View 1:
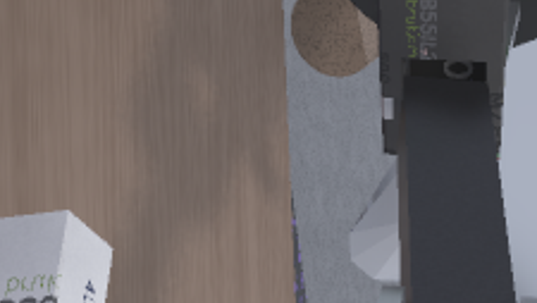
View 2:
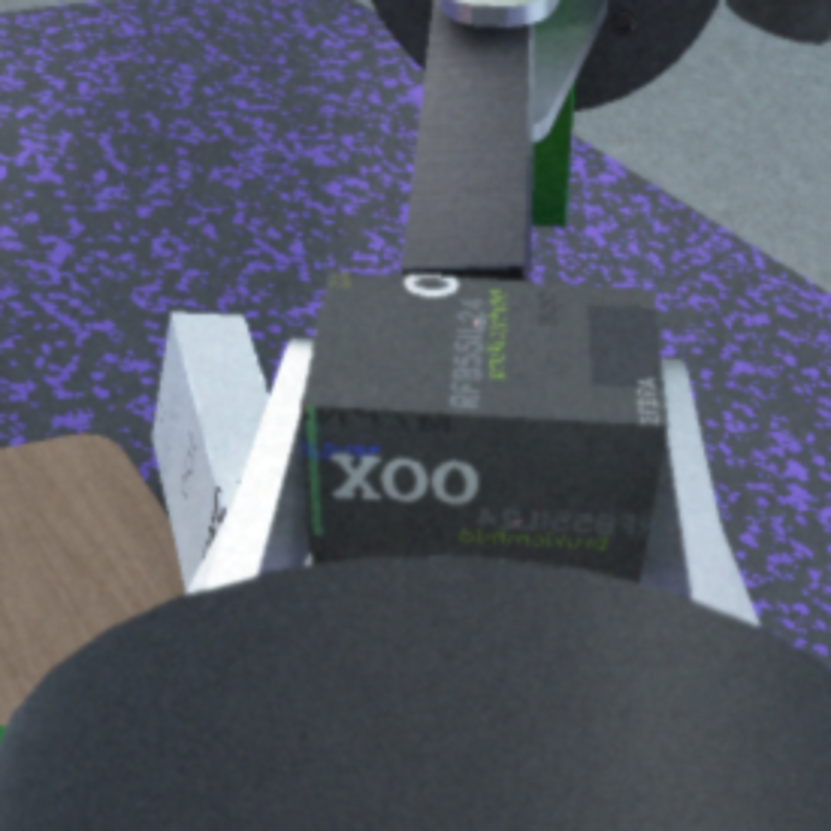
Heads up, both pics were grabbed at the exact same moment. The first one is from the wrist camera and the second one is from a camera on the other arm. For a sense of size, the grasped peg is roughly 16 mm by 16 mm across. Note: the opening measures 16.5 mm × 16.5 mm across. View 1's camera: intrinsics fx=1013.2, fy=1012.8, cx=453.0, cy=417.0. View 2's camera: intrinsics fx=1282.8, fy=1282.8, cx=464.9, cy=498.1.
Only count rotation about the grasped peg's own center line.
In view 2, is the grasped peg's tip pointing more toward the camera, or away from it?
Toward
